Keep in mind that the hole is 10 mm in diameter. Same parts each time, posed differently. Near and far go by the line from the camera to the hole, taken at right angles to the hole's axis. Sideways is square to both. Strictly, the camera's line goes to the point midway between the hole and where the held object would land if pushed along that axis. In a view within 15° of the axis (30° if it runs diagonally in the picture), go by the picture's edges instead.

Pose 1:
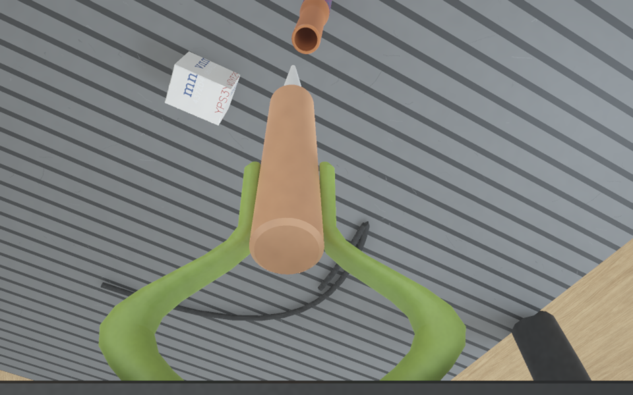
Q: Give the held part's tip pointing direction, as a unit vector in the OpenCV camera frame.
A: [-0.03, -0.57, 0.82]

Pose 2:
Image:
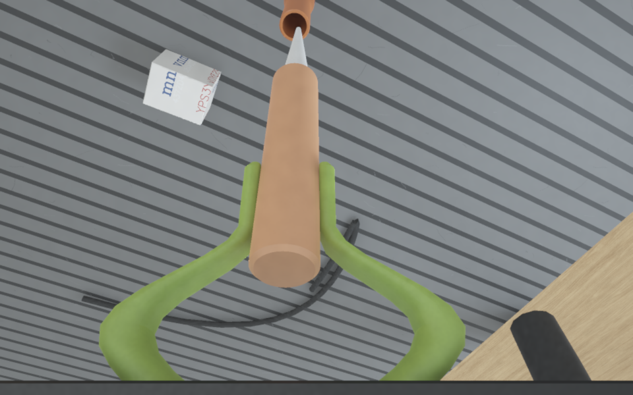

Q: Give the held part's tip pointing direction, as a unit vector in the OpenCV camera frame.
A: [0.00, -0.71, 0.70]

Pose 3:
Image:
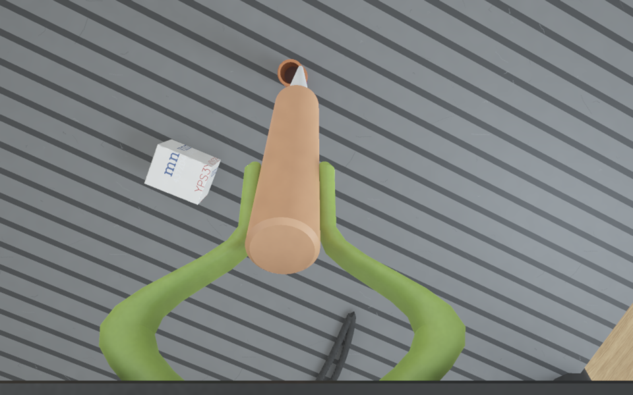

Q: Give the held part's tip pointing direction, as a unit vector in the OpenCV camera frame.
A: [0.00, -0.56, 0.83]

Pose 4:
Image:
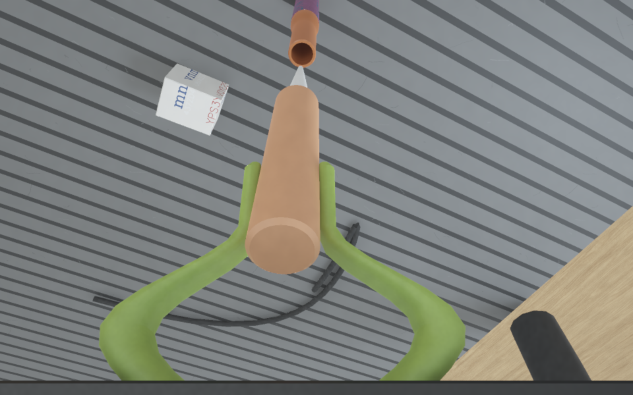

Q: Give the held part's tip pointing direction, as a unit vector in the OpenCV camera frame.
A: [0.00, -0.56, 0.83]

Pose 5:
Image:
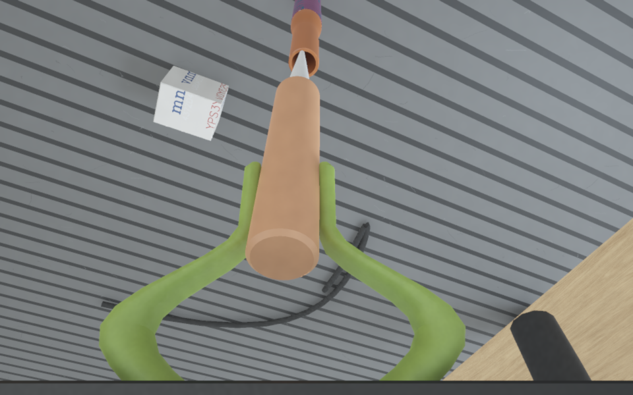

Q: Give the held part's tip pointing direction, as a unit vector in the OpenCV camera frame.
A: [0.01, -0.63, 0.78]

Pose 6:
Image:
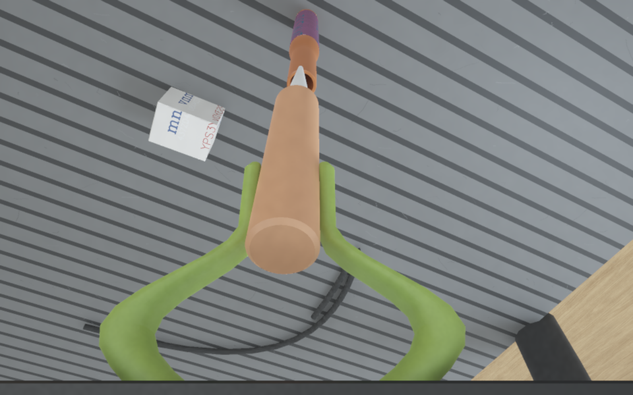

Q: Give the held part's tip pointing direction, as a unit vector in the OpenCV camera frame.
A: [0.00, -0.56, 0.83]

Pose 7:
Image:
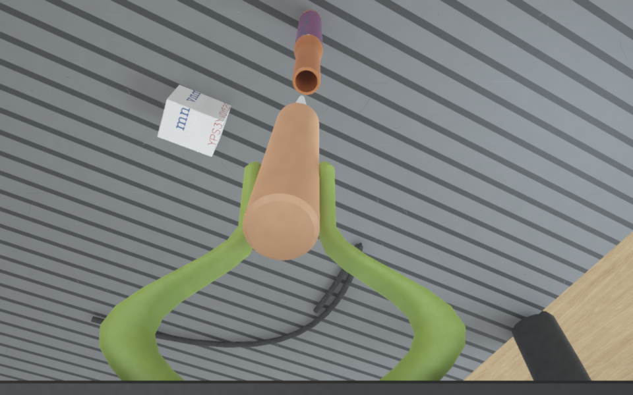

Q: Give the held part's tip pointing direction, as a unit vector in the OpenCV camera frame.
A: [0.00, -0.43, 0.90]

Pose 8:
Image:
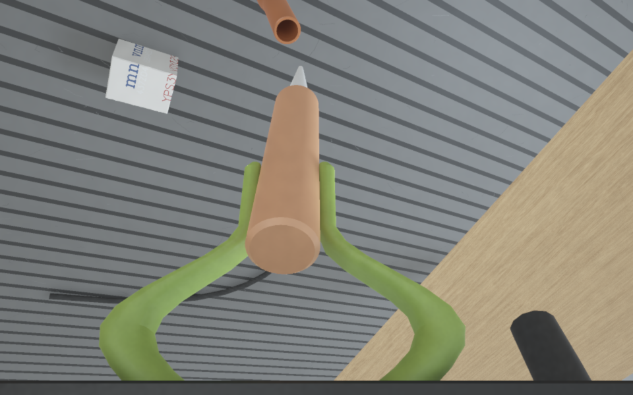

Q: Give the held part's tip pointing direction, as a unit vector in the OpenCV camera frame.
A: [0.00, -0.56, 0.83]
